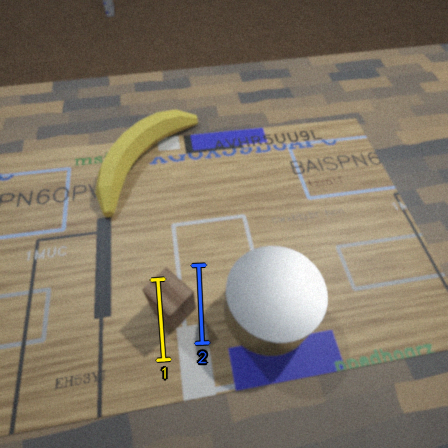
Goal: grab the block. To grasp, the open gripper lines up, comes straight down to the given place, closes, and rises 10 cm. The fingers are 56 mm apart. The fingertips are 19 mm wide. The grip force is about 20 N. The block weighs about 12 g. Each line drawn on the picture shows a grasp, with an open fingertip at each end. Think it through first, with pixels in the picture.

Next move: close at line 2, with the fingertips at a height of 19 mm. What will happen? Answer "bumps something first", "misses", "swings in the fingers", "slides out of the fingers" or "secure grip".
Open fingertips: [198, 265] and [202, 343]
Way in: clear.
The fingers overlap it by 16 mm from their tips.
They meet a corner or a slope.
That's too steep for friction to hold.
Answer: slides out of the fingers
